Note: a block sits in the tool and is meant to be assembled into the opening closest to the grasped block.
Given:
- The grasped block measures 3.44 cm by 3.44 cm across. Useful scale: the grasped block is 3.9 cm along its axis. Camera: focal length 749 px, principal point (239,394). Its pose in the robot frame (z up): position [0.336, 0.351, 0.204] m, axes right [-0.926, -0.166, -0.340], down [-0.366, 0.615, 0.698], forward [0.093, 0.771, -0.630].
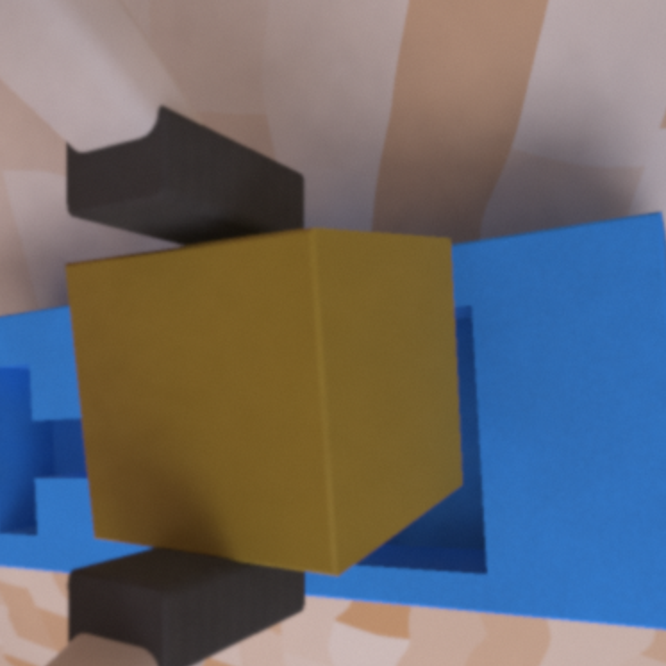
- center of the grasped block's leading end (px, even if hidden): (346,366)
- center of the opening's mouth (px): (353,442)
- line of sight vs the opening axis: 23.0°
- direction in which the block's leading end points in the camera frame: [0.57, -0.14, 0.81]
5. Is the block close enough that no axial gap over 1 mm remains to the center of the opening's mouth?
no
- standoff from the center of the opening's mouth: 9.7 mm
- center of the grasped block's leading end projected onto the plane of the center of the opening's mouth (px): (370,367)
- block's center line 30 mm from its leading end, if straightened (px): (245,361)
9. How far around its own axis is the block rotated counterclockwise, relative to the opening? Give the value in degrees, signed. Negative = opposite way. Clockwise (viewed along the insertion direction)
-2.9
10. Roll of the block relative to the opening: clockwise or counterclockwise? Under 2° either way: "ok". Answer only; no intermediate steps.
clockwise
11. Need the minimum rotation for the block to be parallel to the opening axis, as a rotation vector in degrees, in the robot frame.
[8, 2, -3]
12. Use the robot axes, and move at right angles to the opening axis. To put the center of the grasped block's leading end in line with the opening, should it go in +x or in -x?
-x
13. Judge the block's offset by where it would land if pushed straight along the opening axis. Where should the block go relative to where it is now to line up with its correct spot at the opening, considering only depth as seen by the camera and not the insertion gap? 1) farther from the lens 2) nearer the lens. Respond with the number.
1
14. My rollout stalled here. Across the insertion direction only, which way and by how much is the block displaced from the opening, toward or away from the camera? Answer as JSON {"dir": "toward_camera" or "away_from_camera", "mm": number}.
{"dir": "toward_camera", "mm": 3.7}
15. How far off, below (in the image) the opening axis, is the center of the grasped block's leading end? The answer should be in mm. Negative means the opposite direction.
-12.1
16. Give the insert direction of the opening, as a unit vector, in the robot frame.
[-0.40, 0.56, -0.72]
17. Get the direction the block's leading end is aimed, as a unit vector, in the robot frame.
[-0.40, 0.44, -0.80]
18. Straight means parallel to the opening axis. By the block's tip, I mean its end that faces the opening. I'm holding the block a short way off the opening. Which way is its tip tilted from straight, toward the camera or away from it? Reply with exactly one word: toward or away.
toward
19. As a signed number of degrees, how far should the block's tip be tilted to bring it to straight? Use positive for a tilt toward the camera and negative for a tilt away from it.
-4.1°
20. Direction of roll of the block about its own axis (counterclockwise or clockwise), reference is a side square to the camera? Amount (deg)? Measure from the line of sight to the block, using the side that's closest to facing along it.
clockwise, 11.3°
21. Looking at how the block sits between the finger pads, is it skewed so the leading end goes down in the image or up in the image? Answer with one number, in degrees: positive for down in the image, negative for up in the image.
-8.0
